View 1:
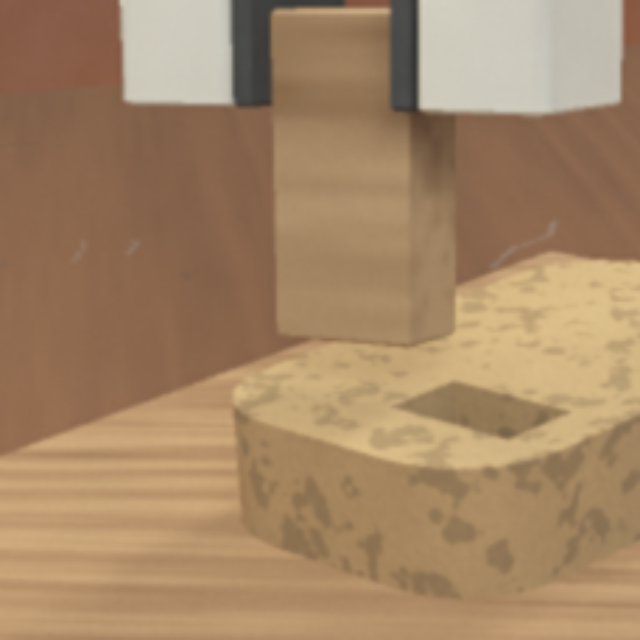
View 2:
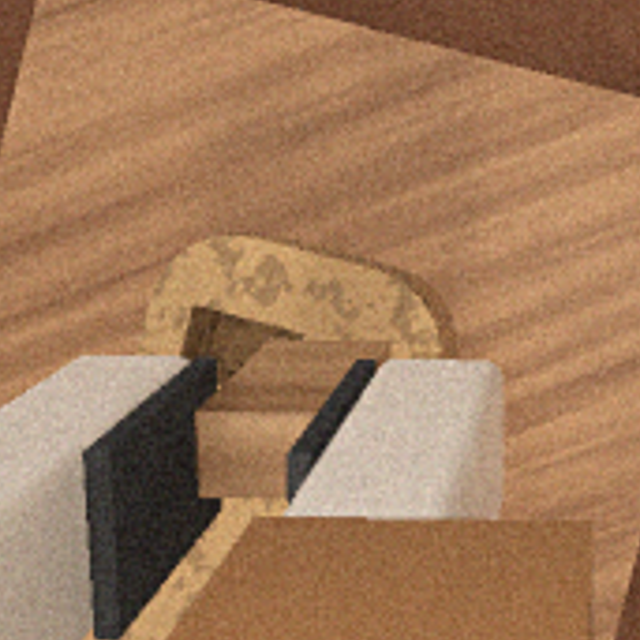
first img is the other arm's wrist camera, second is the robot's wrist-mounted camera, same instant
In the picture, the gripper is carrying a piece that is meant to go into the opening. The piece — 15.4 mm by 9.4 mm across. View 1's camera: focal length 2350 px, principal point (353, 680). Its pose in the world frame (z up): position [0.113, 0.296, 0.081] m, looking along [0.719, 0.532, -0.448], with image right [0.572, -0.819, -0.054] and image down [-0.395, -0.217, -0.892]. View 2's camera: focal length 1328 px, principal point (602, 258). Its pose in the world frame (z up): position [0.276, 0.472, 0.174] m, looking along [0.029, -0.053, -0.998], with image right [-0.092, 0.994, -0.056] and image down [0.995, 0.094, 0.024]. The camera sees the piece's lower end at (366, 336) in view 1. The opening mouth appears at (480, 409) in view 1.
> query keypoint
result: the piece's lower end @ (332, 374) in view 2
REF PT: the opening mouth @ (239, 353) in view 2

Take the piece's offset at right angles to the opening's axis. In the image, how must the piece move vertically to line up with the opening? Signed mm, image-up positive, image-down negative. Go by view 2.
+6.6 mm

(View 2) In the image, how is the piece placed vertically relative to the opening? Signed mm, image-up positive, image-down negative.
-6.6 mm

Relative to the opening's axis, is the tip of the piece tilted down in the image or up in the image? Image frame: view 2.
Up

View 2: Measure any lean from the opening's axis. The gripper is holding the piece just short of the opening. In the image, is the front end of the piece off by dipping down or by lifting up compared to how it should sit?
up

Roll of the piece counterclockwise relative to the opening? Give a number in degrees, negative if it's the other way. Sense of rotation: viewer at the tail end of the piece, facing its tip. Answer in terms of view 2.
13.7

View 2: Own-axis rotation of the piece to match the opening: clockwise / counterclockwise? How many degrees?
Clockwise, 13.7 degrees

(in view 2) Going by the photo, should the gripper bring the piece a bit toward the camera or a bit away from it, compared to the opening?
A bit away from the camera, 12.4 mm.

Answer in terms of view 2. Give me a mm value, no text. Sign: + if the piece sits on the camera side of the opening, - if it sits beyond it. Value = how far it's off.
12.4

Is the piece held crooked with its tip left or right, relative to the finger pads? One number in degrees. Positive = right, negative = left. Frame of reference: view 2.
0.0

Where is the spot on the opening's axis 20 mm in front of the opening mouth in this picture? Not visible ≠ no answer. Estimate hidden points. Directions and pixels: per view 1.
(474, 211)

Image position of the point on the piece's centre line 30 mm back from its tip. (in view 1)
(363, 30)

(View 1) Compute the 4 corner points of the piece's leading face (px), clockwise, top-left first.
(277, 337), (326, 324), (455, 335), (409, 348)

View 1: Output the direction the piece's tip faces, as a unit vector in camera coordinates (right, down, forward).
[0.01, 0.95, 0.30]

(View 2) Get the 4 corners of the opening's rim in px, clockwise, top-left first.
(192, 303), (304, 334), (287, 403), (175, 373)

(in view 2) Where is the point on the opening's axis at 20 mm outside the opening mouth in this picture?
(184, 369)

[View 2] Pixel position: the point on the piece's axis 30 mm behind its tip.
(273, 450)

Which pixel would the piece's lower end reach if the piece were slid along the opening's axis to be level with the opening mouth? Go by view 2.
(342, 370)

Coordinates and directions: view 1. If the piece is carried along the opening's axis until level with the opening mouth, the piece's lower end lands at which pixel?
(369, 385)
